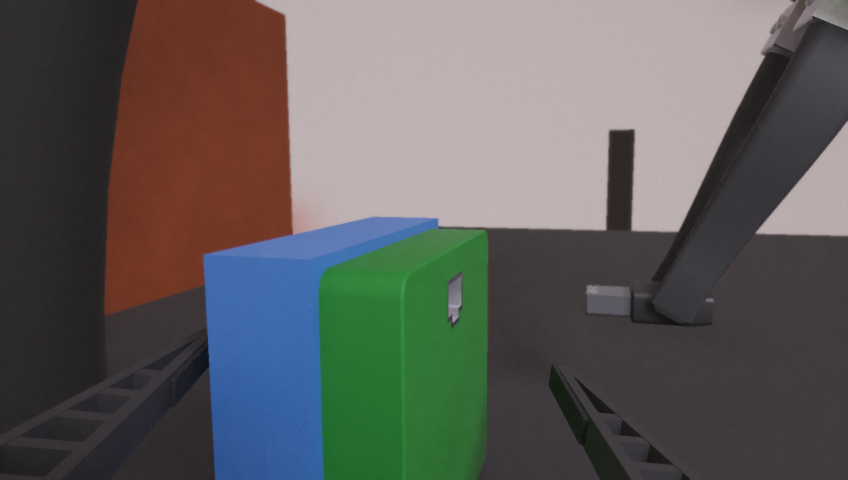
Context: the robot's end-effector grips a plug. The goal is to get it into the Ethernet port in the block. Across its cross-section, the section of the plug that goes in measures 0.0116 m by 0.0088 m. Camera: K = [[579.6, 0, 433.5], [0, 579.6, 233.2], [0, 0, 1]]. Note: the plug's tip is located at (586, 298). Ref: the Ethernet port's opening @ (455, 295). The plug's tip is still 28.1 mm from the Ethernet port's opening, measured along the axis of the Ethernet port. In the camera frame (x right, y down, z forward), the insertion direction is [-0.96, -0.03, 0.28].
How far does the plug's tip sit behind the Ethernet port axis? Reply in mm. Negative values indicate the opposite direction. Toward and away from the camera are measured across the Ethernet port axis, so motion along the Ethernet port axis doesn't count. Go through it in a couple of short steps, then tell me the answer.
Tip at (586, 298), Ethernet port at (455, 295)
Gap along the axis ≈ 28.1 mm
Pushed straight in, it lands at (508, 294)
Its miss has a component of 50.2 px away from the viewer
Scale that way ≈ 0.61 px/mm
Offset = 50.2 / 0.61 = 82.3 mm
Answer: 82.3
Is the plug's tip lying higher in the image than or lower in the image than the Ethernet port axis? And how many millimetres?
1.4 mm higher
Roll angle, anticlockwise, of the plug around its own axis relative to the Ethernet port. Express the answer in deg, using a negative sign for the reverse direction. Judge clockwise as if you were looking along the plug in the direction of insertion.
5
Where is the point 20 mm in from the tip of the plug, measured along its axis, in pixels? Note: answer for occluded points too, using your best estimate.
(646, 301)
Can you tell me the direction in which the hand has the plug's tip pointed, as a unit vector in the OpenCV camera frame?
[-0.96, -0.03, 0.28]
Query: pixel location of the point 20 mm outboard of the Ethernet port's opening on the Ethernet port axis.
(541, 300)
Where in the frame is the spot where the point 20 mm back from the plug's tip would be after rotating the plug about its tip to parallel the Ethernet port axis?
(646, 301)
